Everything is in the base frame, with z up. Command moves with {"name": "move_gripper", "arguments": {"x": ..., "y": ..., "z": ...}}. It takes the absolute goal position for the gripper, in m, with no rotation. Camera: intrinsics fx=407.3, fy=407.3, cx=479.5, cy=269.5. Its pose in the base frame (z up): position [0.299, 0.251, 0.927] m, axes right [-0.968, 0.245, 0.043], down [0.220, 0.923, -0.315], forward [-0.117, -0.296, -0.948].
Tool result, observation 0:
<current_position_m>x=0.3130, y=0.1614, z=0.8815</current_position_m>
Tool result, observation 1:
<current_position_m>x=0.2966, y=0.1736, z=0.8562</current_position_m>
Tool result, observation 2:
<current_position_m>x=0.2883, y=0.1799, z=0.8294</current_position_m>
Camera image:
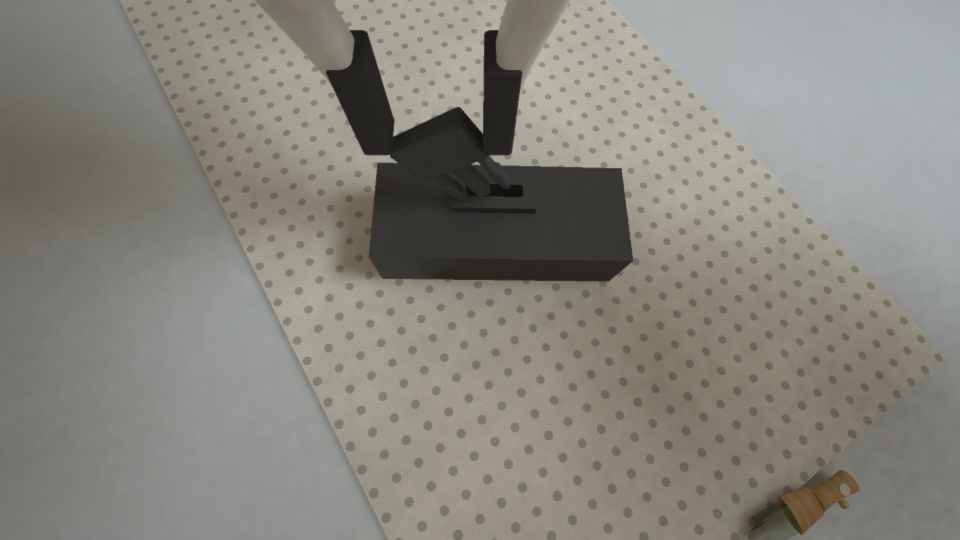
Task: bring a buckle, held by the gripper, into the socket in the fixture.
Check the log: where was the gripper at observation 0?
x=0.3130, y=0.1614, z=0.8815
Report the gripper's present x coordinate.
0.2883 m
